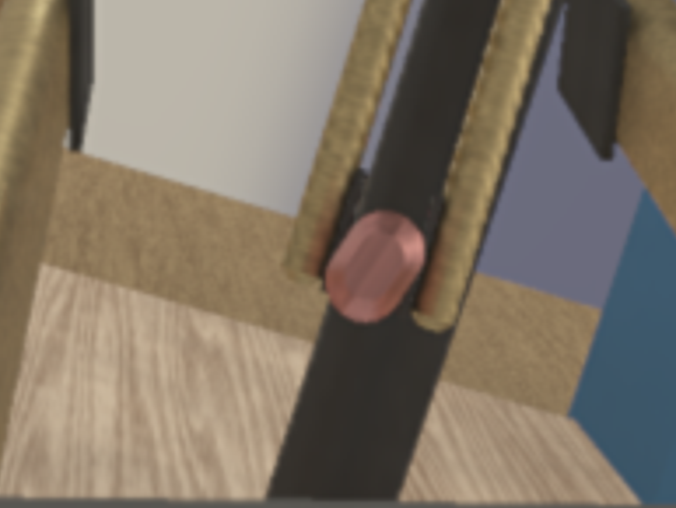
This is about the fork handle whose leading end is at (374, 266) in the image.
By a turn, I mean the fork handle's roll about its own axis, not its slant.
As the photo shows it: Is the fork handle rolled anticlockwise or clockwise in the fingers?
Clockwise
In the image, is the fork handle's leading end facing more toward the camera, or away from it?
Toward
